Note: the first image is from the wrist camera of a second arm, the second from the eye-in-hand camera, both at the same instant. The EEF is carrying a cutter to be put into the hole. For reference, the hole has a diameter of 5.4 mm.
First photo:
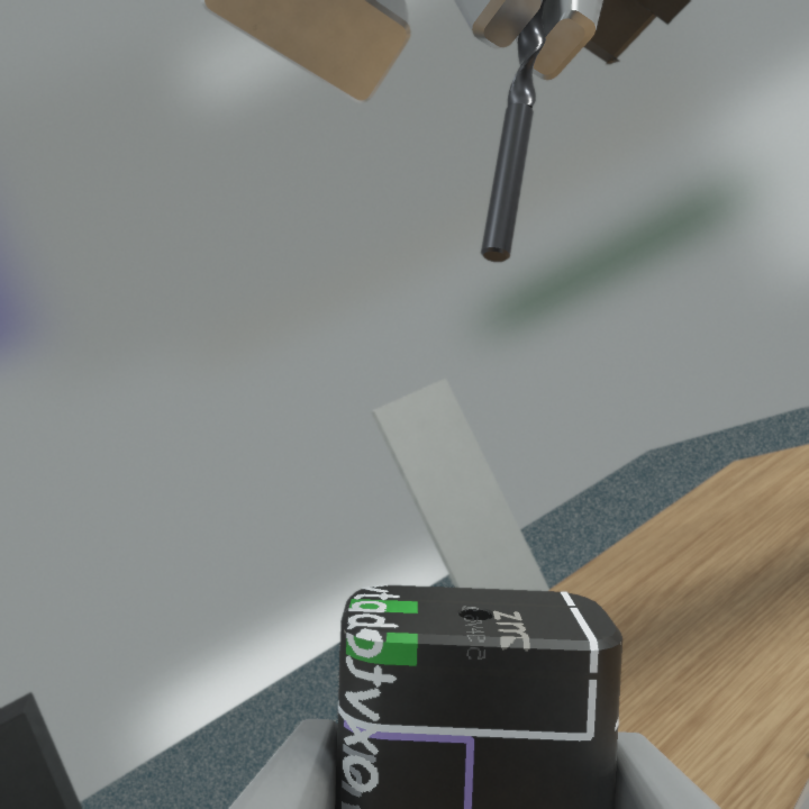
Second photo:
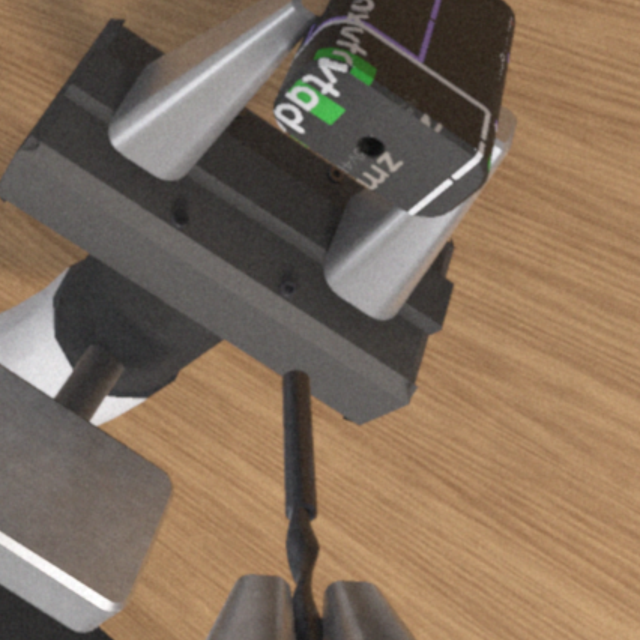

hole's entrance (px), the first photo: (475, 613)
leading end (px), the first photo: (494, 257)
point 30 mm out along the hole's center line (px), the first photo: (483, 424)
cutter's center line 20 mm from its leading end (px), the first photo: (514, 141)
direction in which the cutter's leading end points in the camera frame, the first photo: [-0.18, 0.95, -0.24]
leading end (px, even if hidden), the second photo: (295, 378)
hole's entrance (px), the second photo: (370, 147)
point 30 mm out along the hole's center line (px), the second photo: (336, 255)
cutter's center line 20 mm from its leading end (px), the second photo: (300, 481)
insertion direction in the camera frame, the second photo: [0.34, -0.63, 0.70]
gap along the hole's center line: 56 mm
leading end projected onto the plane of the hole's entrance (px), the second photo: (367, 154)
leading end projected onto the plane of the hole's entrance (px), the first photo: (480, 618)

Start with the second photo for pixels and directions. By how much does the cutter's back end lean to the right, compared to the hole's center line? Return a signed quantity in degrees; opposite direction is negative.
14

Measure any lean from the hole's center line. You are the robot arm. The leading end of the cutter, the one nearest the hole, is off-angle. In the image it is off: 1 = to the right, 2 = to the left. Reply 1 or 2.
2

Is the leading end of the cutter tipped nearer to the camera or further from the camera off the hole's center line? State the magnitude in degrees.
13° further

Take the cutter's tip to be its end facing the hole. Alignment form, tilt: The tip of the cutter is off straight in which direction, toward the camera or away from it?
The tip is off straight by 13° away from the camera.

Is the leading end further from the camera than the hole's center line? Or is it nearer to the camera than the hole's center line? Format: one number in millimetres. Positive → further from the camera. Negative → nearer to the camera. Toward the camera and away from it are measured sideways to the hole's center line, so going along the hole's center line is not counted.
2

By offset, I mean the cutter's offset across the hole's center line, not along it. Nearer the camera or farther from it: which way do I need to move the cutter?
Nearer the camera.

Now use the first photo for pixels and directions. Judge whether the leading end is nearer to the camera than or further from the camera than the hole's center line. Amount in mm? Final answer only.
2 mm nearer

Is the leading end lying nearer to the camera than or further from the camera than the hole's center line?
nearer

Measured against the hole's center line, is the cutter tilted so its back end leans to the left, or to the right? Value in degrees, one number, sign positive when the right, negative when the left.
7

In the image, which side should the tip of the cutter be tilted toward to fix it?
Right
